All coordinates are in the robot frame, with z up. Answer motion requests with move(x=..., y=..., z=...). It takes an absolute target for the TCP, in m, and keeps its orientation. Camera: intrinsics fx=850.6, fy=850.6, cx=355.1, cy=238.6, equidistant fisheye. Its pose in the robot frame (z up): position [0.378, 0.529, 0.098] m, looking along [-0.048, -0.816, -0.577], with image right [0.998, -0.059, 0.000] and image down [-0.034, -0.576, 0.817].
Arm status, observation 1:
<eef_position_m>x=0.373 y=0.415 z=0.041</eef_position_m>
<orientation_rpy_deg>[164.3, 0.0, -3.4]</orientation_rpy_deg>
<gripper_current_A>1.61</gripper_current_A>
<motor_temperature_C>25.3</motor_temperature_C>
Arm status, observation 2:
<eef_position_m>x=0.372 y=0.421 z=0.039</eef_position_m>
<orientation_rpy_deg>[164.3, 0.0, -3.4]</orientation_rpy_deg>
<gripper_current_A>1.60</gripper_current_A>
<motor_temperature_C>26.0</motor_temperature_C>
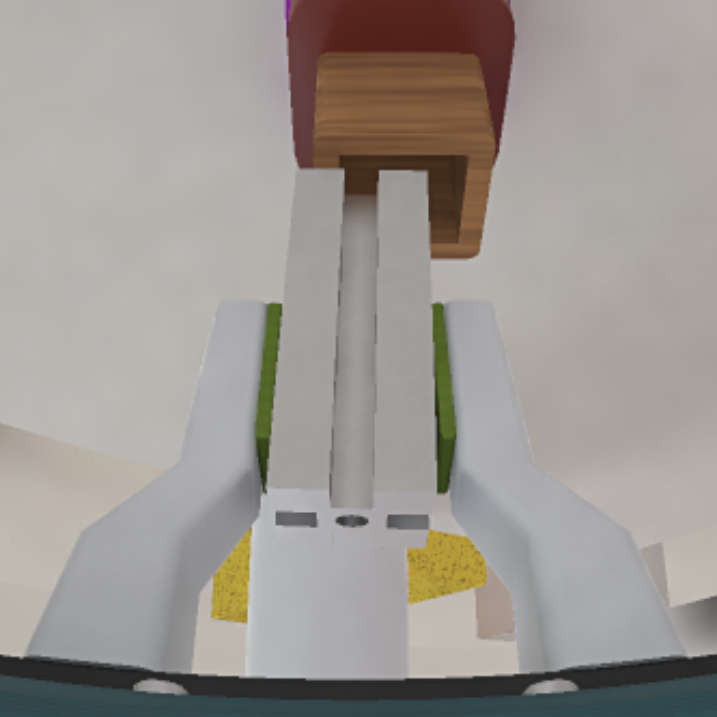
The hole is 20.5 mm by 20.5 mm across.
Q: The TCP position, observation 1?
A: x=0.373 y=0.415 z=0.041
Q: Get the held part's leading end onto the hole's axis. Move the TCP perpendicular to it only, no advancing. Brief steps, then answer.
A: Now at x=0.372 y=0.421 z=0.039
Move by x=0.007 y=-0.001 z=0.000
x: 0.372 + 0.007 = 0.379
y: 0.421 - 0.001 = 0.420
z: 0.039 + 0.000 = 0.039
Answer: move(x=0.379, y=0.420, z=0.039)
